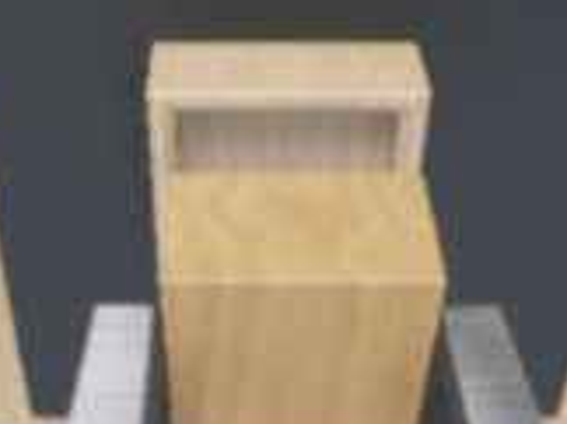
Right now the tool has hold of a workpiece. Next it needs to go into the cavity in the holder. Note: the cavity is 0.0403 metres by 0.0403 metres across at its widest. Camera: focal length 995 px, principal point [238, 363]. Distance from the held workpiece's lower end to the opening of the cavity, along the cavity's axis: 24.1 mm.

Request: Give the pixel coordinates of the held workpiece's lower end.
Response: [290, 269]
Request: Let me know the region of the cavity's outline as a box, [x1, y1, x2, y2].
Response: [173, 116, 402, 297]
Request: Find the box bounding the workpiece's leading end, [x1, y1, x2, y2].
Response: [169, 173, 421, 351]
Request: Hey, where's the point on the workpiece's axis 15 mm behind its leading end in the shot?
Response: [294, 331]
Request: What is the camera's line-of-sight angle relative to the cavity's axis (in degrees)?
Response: 33.6
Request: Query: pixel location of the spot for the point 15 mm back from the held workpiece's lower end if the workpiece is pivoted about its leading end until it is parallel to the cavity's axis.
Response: [294, 327]
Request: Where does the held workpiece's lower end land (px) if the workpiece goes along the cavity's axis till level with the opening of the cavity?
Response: [285, 192]
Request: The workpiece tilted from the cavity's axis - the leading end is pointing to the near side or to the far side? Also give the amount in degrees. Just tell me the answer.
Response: 3.5° to the near side
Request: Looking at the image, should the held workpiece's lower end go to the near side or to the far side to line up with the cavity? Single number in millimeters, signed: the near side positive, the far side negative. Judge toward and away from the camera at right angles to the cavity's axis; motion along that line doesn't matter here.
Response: -5
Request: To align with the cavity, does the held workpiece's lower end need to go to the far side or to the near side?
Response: far side
